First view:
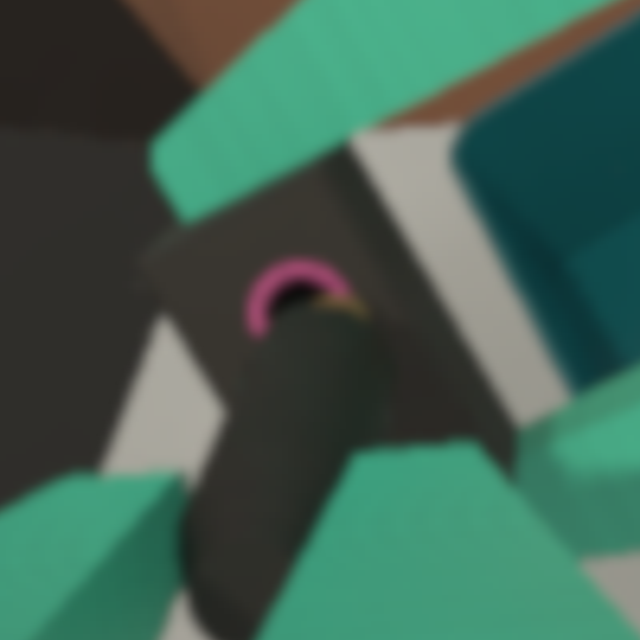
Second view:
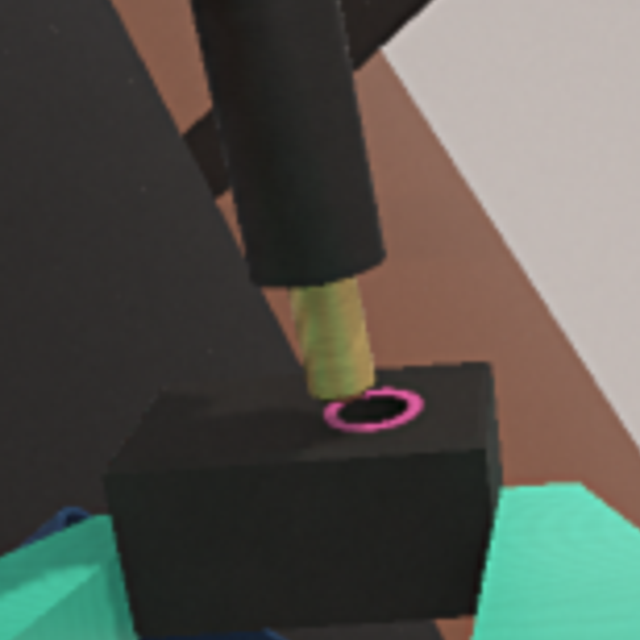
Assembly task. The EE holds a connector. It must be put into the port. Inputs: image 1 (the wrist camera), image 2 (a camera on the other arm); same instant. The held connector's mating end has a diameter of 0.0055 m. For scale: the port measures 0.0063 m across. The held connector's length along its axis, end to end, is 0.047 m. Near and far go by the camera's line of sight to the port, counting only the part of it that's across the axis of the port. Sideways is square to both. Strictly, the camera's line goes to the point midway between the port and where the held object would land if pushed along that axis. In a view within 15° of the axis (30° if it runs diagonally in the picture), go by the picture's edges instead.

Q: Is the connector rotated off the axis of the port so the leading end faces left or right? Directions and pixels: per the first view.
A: Left
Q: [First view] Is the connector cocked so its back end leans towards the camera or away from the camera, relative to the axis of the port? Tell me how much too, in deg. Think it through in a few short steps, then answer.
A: If it were straight, the connector would be seen about 17° from end-on
It's seen about 20° from end-on
Its back end leans 20 - 17 = 3° away from the camera, so its leading end points towards the camera
So: 3° away
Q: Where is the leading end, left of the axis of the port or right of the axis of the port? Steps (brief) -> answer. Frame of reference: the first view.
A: Leading end at (338, 324), port at (301, 313)
Gap along the axis ≈ 2.8 mm
Pushed straight in, it lands at (342, 315)
Its miss has a component of 37.2 px right
Scale that way ≈ 12.54 px/mm
Offset = 37.2 / 12.54 = 3.0 mm
So: Right
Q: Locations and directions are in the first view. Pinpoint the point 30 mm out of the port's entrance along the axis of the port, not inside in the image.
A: (237, 432)
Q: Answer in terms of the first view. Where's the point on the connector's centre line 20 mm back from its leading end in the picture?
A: (308, 418)
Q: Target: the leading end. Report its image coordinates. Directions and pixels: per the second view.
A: (344, 394)
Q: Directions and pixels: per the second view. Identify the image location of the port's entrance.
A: (373, 409)
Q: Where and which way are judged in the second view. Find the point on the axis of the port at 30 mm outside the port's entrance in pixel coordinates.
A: (327, 53)
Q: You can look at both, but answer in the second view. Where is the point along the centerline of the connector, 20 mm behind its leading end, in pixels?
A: (296, 156)
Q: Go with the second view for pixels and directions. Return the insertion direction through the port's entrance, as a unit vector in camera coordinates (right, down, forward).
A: [0.08, 0.94, 0.33]
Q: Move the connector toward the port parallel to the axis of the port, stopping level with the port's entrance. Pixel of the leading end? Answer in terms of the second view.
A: (348, 424)
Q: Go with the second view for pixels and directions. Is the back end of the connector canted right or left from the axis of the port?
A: Left
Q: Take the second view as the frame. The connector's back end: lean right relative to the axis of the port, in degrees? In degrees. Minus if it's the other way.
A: -3
